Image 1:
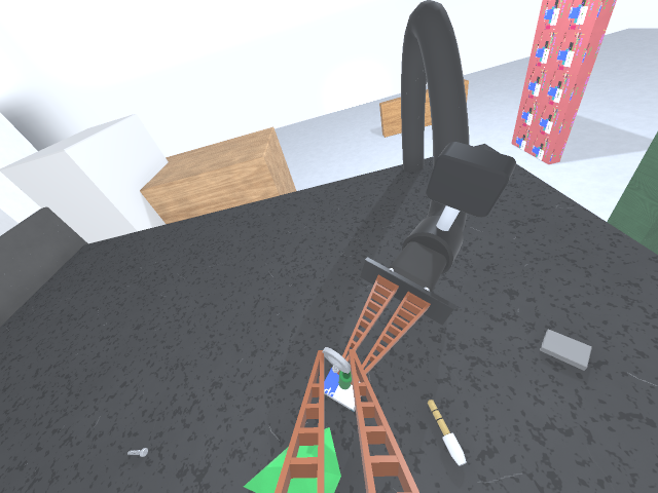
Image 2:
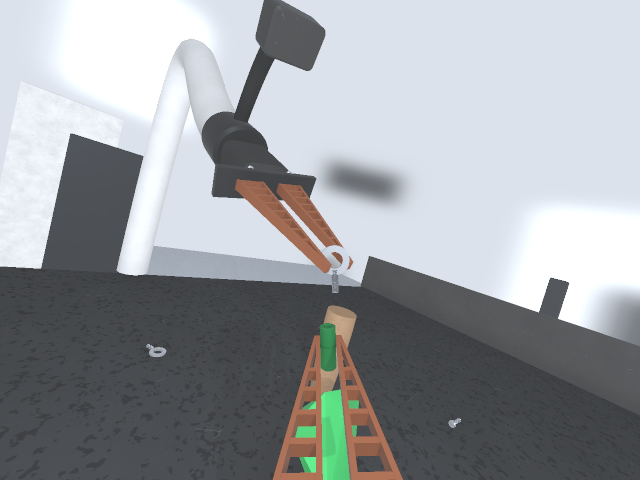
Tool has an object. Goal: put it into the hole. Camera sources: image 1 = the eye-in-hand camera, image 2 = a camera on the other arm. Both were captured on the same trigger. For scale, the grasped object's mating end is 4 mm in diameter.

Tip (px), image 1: (335, 369)
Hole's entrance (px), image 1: (346, 374)
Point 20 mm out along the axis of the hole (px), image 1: (348, 366)
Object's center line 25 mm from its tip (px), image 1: (336, 356)
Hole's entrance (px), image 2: (327, 325)
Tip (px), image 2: (335, 292)
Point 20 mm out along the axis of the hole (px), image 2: (326, 290)
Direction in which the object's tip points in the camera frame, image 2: [0.03, 1.00, 0.05]
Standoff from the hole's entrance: 17 mm
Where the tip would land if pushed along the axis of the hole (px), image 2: (335, 322)
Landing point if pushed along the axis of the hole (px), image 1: (335, 376)

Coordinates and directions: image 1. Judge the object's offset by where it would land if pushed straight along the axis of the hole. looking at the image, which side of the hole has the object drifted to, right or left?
left

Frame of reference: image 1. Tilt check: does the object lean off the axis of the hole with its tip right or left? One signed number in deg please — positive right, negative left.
-0.4

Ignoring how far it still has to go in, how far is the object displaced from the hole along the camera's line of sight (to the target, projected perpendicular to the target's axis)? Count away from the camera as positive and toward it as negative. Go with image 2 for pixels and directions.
+5 mm

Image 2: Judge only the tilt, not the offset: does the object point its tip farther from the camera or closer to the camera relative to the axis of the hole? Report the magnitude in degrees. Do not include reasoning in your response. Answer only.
Farther, 0.3°

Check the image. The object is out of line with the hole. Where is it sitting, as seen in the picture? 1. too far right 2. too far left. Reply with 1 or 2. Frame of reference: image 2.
1

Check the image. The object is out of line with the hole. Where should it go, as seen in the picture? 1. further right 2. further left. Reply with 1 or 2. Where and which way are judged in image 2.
2
